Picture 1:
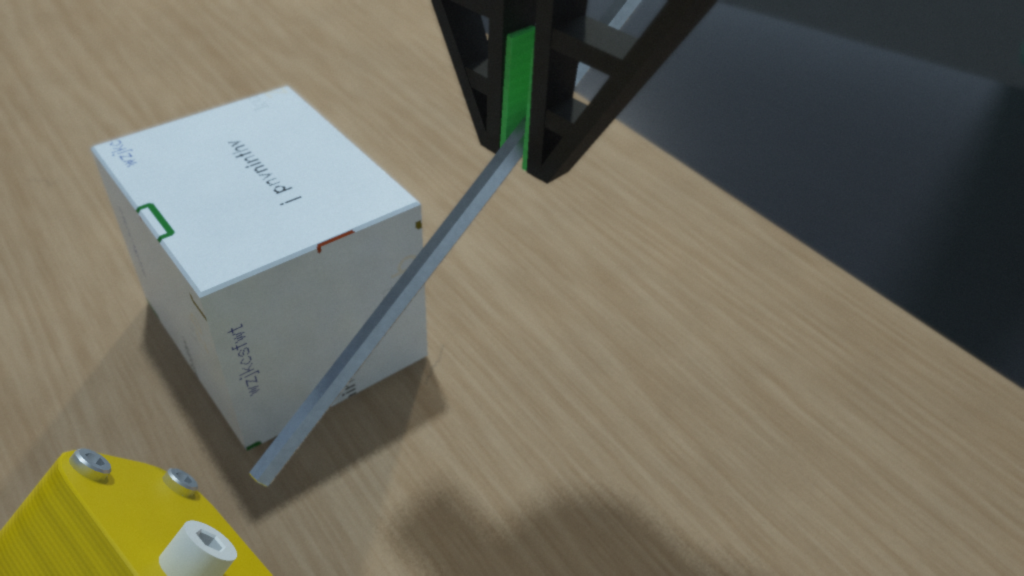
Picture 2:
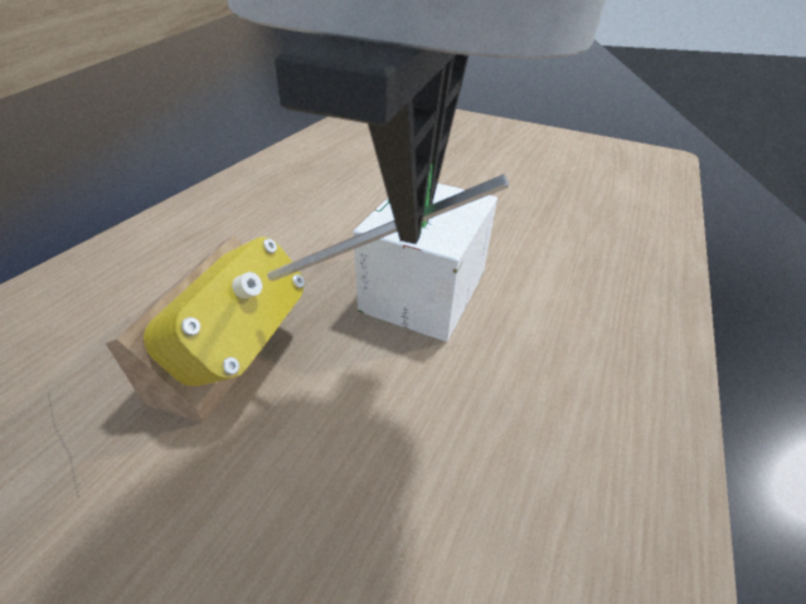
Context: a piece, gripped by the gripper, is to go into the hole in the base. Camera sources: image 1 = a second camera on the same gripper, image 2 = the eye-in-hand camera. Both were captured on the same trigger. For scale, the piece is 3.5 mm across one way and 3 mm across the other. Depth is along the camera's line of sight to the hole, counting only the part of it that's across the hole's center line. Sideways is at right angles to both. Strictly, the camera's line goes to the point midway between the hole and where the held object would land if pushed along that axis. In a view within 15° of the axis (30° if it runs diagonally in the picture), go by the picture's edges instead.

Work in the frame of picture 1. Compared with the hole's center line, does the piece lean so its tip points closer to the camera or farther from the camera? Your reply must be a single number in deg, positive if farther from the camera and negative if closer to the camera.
+0.1
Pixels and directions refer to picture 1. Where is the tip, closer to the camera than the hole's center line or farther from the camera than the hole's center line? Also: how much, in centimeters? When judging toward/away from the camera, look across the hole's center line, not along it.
0.02 cm farther
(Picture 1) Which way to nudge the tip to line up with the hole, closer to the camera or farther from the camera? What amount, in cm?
0.02 cm closer
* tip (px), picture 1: (259,479)
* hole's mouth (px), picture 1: (211,540)
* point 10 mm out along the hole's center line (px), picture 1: (259,477)
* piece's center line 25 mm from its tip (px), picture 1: (376,327)
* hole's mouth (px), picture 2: (251,283)
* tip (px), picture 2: (270,276)
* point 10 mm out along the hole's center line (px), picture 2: (270,276)
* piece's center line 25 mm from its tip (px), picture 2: (324,254)
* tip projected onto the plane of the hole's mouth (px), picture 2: (252,284)
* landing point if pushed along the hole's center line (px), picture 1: (212,540)
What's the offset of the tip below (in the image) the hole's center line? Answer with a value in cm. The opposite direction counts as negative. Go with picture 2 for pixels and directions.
+0.02
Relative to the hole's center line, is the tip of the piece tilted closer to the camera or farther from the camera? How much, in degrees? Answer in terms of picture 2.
0.1° farther
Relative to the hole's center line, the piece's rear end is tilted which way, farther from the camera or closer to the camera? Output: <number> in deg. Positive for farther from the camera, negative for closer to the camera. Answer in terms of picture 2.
-0.1
